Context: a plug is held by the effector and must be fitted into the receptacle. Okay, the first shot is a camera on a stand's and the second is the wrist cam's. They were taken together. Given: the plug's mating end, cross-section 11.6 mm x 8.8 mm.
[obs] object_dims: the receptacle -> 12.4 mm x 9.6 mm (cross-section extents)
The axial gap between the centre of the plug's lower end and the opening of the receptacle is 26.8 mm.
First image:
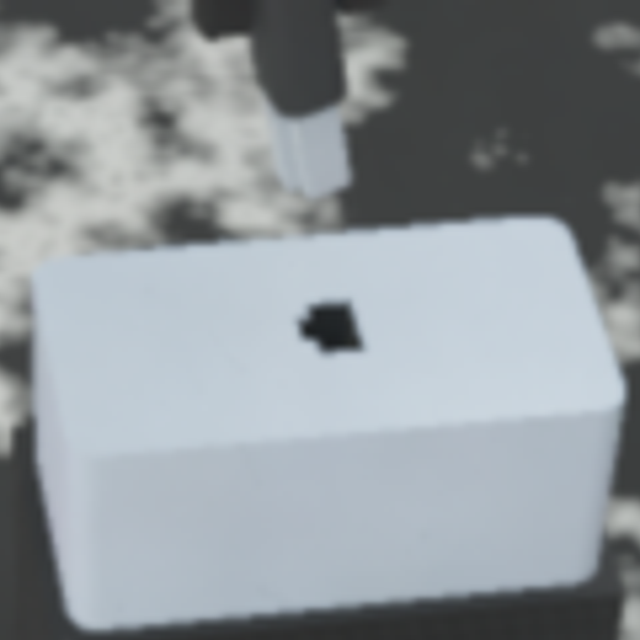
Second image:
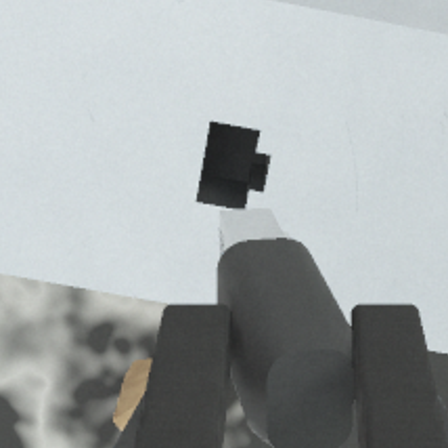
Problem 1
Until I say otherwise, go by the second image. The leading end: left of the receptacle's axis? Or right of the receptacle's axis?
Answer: right

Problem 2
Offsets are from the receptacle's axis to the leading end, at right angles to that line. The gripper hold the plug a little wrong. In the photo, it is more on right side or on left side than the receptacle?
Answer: Right side

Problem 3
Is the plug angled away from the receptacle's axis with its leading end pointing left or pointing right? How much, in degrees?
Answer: 11 degrees left

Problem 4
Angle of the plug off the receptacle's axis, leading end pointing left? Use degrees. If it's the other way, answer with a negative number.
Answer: 11

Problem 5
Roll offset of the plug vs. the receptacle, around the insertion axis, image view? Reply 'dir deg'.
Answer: ccw 11

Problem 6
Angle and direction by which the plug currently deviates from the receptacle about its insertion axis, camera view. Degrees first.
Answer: 11° counterclockwise

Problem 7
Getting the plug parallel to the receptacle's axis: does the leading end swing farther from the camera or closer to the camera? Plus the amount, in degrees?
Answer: 1 degree farther

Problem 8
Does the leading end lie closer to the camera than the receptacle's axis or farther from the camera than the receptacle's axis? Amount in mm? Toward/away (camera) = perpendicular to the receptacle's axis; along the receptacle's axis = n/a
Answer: 3.3 mm farther

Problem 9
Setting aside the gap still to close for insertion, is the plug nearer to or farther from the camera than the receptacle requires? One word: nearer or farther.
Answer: farther
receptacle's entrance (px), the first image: (335, 327)
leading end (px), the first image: (316, 171)
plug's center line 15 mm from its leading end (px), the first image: (302, 87)
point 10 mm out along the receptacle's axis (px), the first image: (338, 274)
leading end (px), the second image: (244, 251)
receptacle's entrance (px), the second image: (227, 166)
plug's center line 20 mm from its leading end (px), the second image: (271, 313)
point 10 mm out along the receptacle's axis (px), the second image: (224, 186)
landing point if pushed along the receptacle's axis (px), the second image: (250, 191)
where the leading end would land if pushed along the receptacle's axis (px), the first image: (307, 316)

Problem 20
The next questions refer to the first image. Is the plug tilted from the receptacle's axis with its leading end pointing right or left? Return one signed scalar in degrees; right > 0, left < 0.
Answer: 11

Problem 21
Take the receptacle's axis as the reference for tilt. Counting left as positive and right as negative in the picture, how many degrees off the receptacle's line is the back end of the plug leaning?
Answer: 11°
